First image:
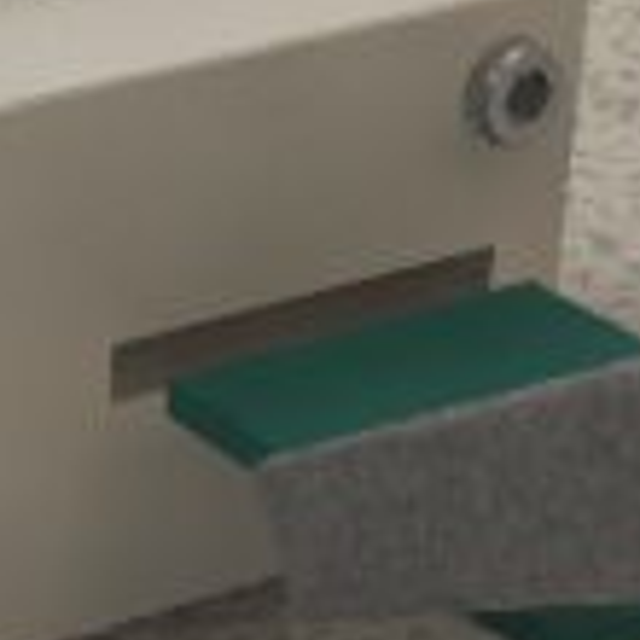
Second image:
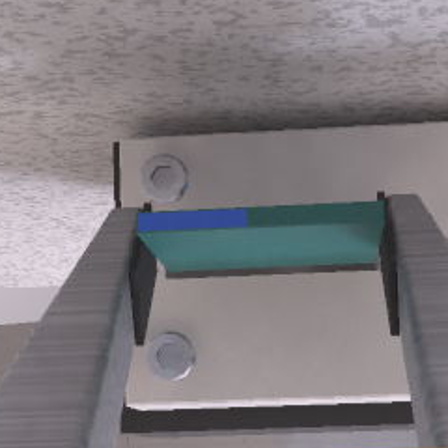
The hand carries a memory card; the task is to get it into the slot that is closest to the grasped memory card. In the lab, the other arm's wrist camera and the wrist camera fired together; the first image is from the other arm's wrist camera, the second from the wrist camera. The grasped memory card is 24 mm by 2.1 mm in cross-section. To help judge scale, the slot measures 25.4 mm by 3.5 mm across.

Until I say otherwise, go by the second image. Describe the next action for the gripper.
It's lined up and straight, so slide it straight in.
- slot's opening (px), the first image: (306, 323)
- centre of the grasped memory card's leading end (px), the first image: (349, 343)
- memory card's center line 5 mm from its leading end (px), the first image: (407, 378)
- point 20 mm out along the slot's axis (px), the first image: (547, 465)
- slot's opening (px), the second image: (271, 260)
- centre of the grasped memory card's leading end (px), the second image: (270, 258)
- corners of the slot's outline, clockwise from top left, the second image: (164, 250), (377, 240), (379, 270), (165, 279)
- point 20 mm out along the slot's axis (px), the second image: (264, 236)
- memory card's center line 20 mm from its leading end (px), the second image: (263, 234)
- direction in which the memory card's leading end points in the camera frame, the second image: [0.12, 0.23, 0.97]
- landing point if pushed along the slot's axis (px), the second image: (271, 262)
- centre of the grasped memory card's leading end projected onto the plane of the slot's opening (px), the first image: (306, 318)
